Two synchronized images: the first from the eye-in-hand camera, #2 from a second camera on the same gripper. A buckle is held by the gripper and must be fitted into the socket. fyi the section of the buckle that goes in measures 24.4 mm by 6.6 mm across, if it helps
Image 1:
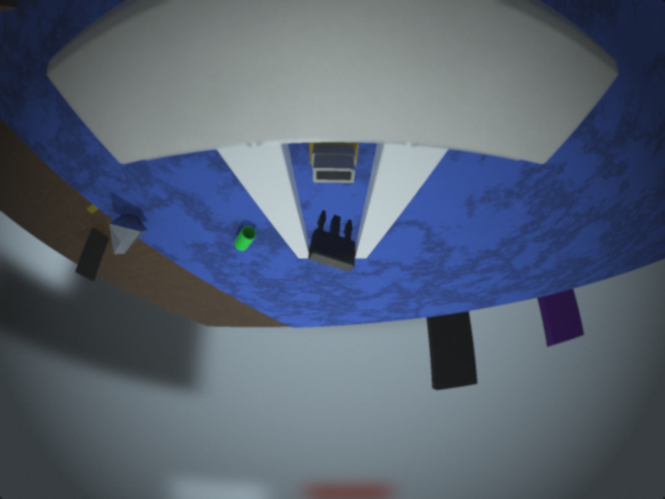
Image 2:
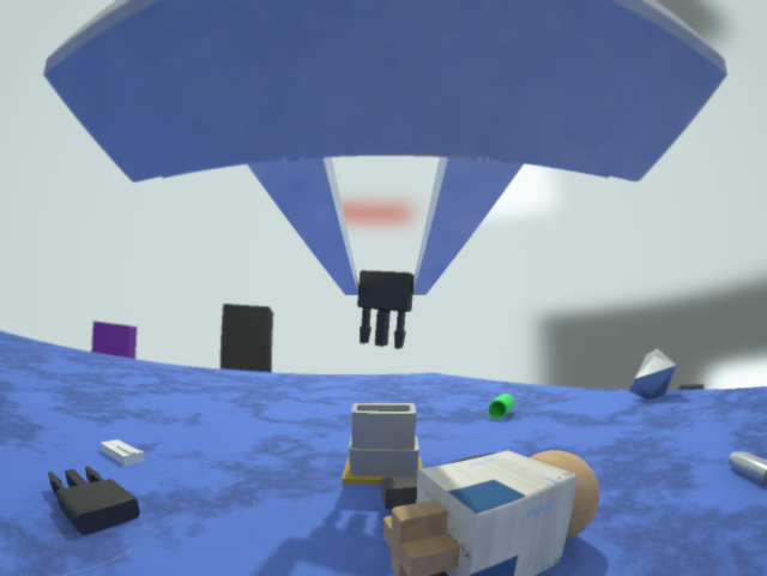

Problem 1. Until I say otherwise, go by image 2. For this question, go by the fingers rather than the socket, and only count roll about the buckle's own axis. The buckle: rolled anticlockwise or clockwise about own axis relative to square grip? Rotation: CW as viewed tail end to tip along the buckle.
Clockwise

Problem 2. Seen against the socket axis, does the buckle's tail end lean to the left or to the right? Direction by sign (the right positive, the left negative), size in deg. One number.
4

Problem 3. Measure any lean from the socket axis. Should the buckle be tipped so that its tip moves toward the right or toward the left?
Its tip should move toward the right.

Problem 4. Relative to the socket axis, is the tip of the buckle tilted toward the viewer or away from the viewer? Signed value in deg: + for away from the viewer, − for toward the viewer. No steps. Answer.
-2

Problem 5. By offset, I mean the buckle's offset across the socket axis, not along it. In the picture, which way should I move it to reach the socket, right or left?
right

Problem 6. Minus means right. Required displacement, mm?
-1.1 mm

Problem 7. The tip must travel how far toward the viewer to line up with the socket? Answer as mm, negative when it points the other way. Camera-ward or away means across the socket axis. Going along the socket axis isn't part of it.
17.0

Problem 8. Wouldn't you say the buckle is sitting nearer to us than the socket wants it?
No

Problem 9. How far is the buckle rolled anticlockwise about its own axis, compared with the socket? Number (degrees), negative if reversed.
-22
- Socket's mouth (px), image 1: (333, 175)
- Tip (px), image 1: (335, 218)
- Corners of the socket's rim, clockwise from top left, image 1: (316, 170), (351, 171), (350, 180), (316, 179)
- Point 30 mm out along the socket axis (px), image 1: (334, 200)
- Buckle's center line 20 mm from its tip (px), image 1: (333, 239)
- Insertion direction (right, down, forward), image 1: [0.00, -0.76, 0.65]
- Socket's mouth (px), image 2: (383, 408)
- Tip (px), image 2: (381, 345)
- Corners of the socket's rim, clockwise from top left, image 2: (358, 404), (409, 405), (410, 411), (356, 410)
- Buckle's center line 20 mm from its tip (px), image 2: (384, 307)
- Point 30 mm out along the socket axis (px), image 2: (383, 348)
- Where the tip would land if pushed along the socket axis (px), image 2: (381, 396)
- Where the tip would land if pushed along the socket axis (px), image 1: (335, 193)
